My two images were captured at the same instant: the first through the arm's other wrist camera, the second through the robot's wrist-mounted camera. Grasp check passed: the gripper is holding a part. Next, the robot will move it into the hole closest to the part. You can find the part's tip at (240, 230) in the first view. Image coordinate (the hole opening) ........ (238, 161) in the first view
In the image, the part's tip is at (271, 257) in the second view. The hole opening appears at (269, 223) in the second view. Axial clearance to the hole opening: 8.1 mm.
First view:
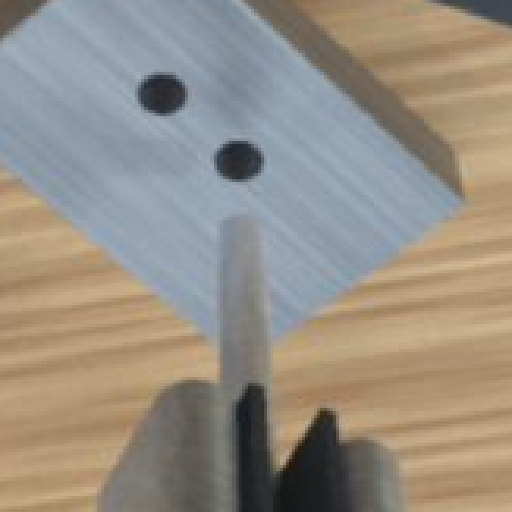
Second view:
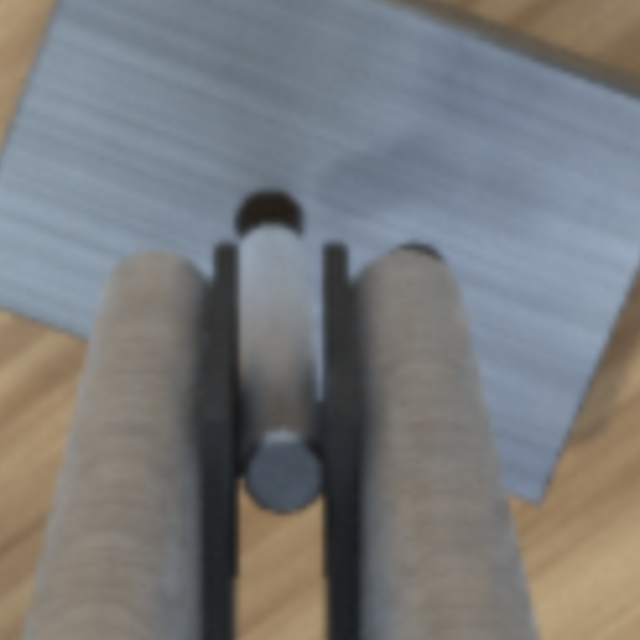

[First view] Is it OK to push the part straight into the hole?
Yes. It's lined up and straight, so slide it straight in.
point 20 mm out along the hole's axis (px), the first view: (244, 343)
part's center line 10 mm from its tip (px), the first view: (243, 324)
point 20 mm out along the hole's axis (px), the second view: (275, 318)
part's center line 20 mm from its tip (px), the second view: (277, 363)
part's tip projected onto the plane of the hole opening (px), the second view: (269, 221)
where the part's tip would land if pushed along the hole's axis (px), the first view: (238, 162)
